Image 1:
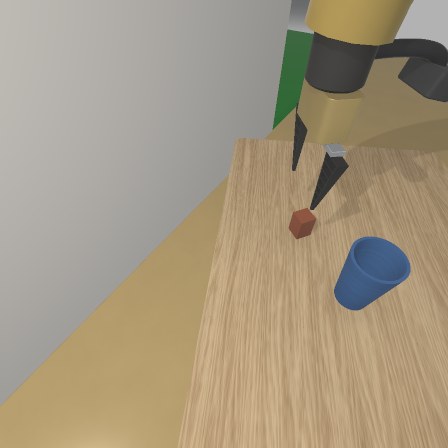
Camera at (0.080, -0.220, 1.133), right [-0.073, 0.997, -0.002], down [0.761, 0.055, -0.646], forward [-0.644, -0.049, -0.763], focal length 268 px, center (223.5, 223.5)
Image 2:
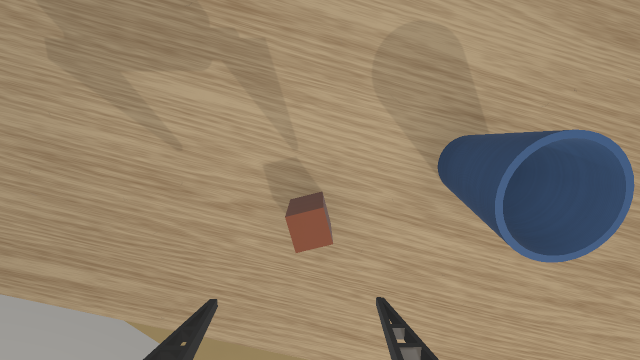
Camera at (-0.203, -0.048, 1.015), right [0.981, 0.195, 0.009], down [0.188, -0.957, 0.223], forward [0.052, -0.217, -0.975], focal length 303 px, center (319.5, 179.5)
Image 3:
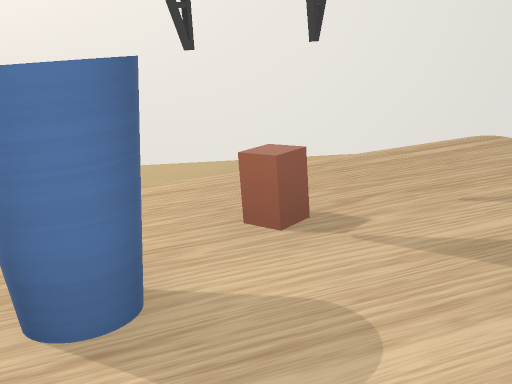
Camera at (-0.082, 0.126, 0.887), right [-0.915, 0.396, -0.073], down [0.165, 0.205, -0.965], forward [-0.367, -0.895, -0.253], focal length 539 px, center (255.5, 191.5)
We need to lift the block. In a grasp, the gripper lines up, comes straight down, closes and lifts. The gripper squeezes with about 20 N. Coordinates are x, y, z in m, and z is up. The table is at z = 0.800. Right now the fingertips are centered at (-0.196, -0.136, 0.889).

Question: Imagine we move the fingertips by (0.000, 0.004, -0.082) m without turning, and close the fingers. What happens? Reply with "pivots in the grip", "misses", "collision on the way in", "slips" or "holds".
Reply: holds
